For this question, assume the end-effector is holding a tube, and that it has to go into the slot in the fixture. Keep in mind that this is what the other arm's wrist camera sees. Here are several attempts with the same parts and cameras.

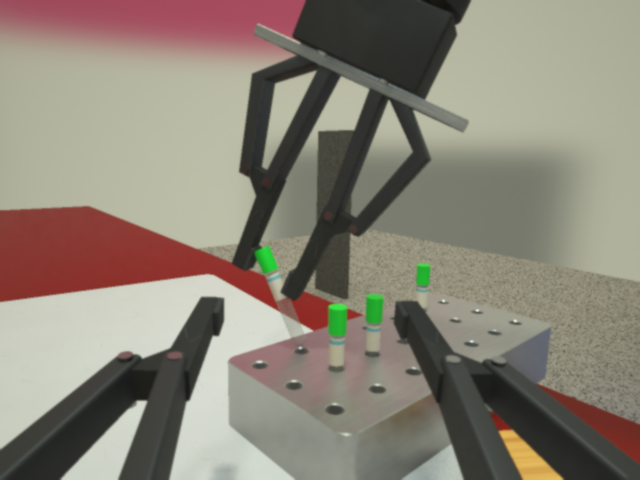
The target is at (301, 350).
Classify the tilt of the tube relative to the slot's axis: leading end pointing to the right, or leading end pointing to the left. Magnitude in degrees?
Right, 23°

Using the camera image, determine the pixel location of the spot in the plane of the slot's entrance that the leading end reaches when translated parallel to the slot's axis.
(301, 349)

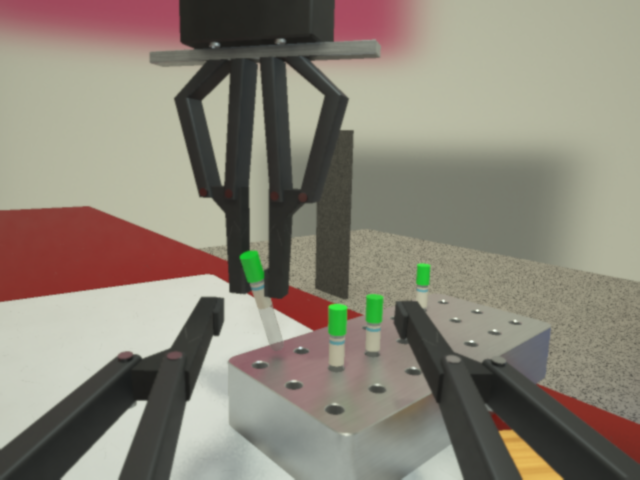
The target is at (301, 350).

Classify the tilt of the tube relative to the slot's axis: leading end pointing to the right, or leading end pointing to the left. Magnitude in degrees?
Right, 14°

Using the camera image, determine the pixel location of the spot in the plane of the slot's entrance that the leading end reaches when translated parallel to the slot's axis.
(278, 352)
